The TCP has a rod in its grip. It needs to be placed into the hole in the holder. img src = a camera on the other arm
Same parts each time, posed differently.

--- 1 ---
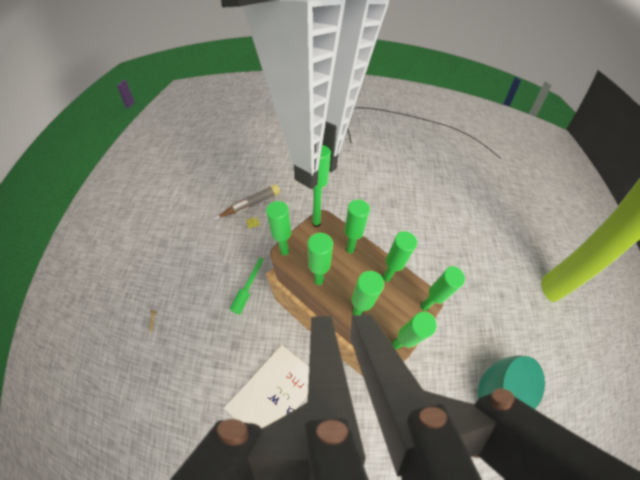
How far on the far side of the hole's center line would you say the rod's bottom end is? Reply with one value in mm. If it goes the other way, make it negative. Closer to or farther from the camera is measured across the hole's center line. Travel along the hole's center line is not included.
0.2

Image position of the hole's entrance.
(316, 223)

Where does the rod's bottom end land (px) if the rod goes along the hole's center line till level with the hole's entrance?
(316, 223)

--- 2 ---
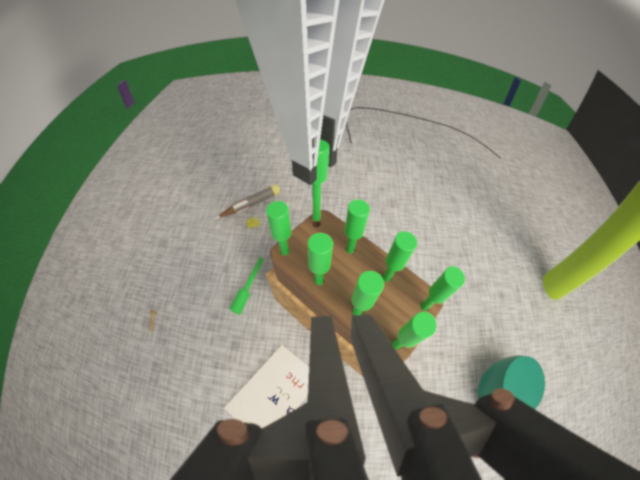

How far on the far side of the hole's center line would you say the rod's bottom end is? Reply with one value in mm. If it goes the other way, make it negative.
0.0

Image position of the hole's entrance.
(316, 223)

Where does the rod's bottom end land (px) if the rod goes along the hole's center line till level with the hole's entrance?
(316, 223)

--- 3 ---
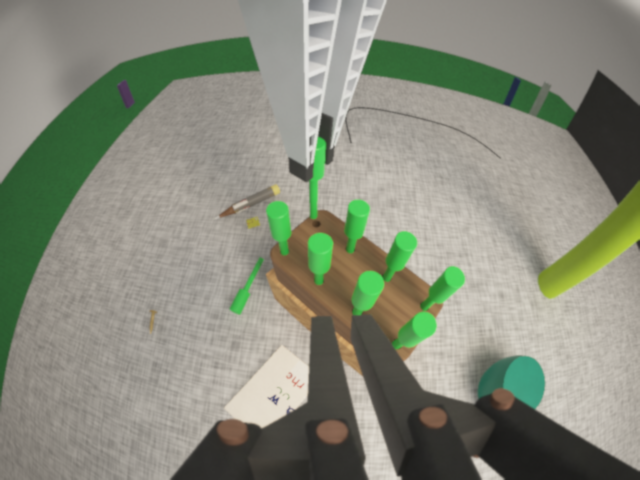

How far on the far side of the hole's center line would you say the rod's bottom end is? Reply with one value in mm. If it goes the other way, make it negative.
0.9

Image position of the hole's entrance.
(316, 223)

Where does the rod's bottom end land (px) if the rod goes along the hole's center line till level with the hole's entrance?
(313, 222)

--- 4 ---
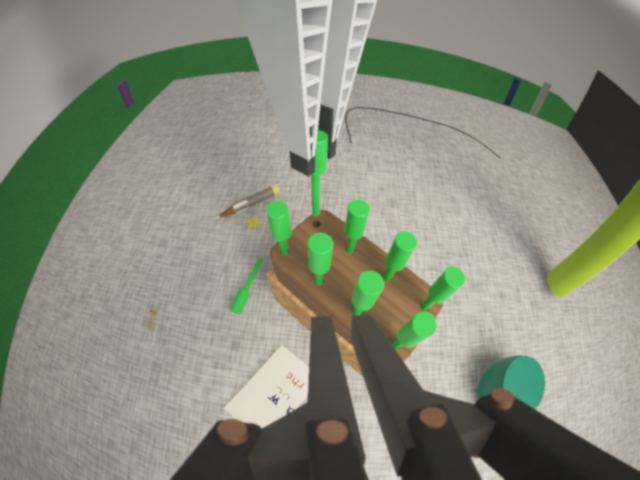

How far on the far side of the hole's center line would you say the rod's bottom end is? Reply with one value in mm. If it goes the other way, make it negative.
0.3

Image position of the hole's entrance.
(316, 223)

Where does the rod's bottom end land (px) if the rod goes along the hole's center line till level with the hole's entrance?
(315, 223)

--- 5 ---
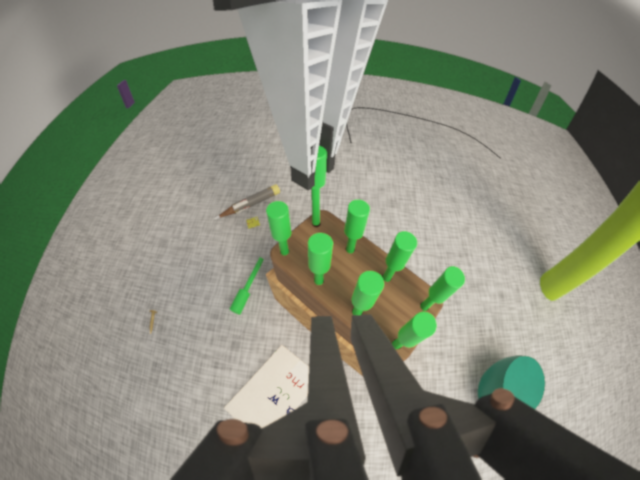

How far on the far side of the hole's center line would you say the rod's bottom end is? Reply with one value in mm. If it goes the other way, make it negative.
-0.4

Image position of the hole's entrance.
(316, 223)

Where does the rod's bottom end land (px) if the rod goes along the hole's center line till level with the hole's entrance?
(315, 224)

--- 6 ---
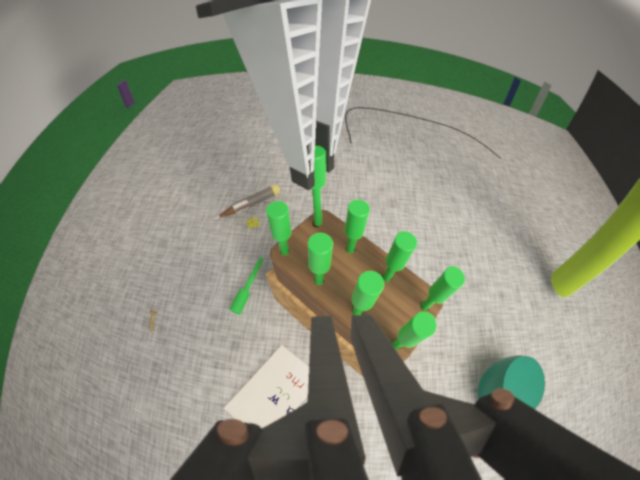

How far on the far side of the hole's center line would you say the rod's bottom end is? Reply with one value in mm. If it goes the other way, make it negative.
-0.9

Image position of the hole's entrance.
(316, 223)

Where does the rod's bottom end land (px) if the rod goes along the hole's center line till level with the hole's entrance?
(318, 224)

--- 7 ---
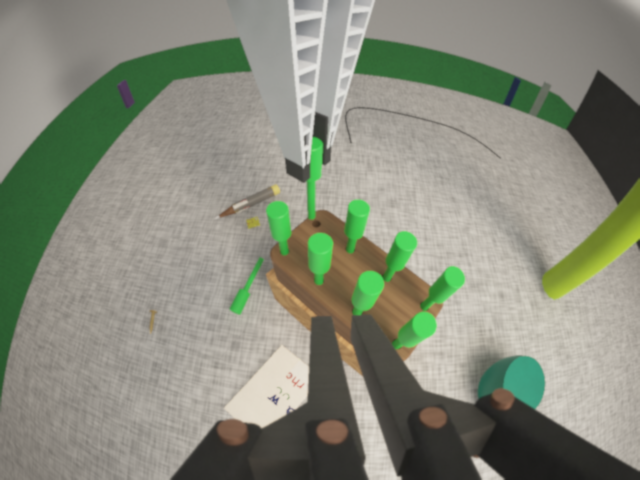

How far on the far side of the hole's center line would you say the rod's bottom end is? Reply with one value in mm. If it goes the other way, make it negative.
0.4

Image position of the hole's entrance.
(316, 223)

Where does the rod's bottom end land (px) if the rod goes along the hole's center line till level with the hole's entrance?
(311, 223)

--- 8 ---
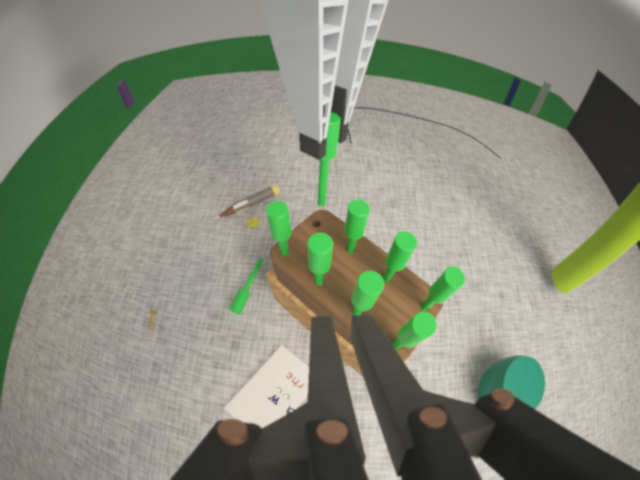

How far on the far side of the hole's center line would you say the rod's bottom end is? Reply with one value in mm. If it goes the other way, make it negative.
-0.6

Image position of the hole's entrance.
(316, 223)

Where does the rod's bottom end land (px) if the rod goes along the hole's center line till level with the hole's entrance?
(320, 224)
